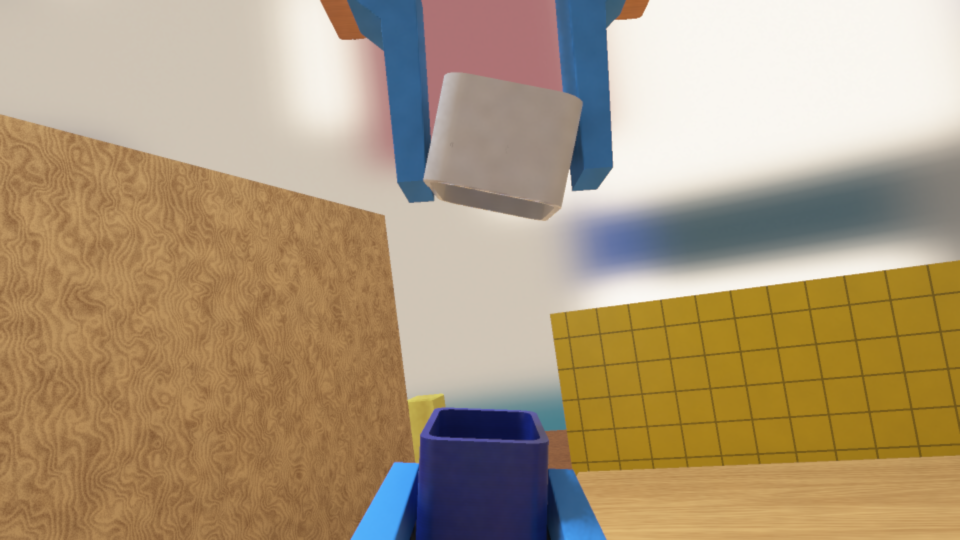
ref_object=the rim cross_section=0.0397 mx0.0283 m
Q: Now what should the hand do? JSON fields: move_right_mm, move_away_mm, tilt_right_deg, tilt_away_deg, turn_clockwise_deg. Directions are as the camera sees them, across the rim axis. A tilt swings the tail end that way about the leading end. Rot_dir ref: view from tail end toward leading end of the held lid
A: {"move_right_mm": 0.0, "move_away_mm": -0.1, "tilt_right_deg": -10, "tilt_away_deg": 5, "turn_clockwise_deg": 0}
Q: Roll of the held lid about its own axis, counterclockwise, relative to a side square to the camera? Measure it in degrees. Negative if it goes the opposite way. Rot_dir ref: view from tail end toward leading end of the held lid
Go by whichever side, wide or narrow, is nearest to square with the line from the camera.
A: -1
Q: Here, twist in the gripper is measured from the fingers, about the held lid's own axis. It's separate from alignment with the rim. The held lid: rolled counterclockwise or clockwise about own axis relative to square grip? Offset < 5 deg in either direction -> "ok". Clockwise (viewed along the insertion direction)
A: ok
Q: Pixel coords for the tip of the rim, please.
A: (484, 422)
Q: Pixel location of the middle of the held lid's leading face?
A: (492, 203)
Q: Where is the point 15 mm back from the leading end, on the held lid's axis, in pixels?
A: (503, 145)
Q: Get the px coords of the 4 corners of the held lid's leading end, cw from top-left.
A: (419, 177), (564, 206), (545, 222), (438, 201)
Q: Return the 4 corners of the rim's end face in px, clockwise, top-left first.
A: (435, 407), (535, 410), (551, 444), (417, 439)
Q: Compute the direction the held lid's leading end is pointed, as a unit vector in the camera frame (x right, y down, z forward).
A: [-0.20, 0.98, 0.01]
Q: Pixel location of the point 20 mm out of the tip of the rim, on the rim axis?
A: (487, 341)
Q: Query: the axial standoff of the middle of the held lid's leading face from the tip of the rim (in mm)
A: 55.0
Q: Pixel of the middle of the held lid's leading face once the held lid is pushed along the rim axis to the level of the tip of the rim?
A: (484, 422)
